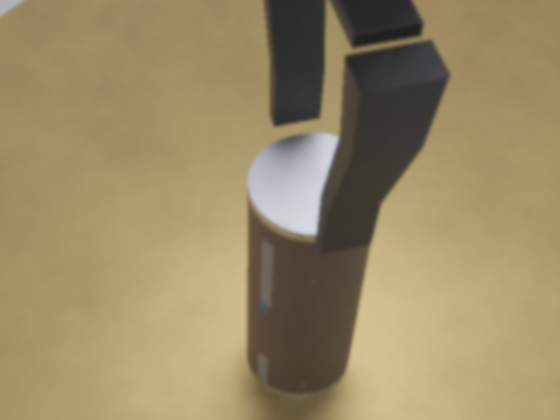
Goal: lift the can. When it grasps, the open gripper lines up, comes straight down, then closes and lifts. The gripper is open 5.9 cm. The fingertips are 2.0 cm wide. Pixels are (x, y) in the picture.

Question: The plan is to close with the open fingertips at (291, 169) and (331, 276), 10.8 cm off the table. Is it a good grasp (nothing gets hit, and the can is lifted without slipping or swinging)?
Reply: Yes
